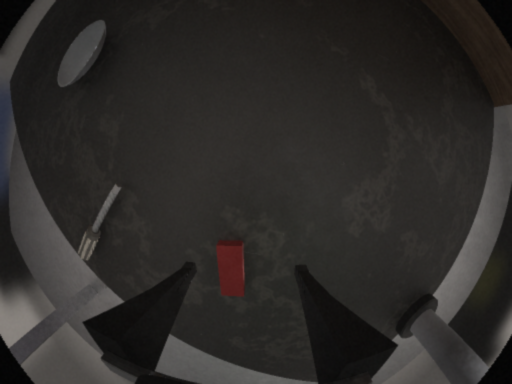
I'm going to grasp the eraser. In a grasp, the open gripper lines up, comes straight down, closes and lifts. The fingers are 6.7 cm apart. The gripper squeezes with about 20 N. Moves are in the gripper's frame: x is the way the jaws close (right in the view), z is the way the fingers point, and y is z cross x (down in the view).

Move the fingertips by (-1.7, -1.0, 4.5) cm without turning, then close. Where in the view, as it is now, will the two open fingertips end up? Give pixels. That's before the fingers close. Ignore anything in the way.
(194, 231) and (267, 233)

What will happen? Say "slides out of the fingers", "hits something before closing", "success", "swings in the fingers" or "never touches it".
never touches it
